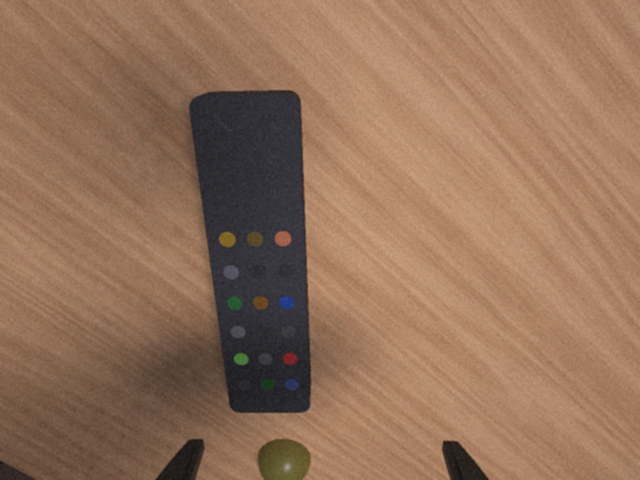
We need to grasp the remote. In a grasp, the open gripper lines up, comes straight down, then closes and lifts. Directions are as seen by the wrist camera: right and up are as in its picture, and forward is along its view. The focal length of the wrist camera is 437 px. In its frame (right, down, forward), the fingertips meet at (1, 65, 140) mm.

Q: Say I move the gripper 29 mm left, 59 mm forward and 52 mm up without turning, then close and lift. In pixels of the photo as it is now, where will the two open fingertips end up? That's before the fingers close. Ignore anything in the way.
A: (174, 269) and (341, 269)

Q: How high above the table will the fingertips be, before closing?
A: 13 mm

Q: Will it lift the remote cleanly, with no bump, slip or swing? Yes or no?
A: Yes
